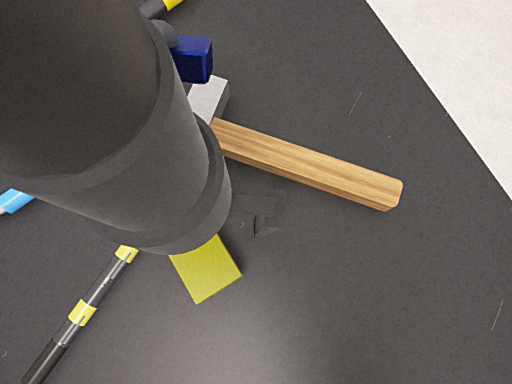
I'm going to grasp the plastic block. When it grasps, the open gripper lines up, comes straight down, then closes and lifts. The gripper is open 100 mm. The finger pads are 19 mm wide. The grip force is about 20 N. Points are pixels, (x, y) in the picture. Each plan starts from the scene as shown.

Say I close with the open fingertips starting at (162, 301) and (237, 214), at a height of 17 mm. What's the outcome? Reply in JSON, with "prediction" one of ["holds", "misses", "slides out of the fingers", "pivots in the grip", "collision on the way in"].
{"prediction": "holds"}

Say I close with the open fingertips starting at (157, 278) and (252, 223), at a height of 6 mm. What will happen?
It's held firmly, and lifts cleanly.

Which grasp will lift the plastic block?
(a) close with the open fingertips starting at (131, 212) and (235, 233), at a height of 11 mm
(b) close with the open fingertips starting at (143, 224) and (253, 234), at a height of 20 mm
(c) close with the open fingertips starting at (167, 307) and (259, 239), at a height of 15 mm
(c)

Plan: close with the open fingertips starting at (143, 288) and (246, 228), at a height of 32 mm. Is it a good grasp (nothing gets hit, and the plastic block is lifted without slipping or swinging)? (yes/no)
yes

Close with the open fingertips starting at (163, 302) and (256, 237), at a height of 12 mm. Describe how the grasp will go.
It's held firmly, and lifts cleanly.

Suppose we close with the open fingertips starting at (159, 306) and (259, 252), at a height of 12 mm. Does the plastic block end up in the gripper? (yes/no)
yes
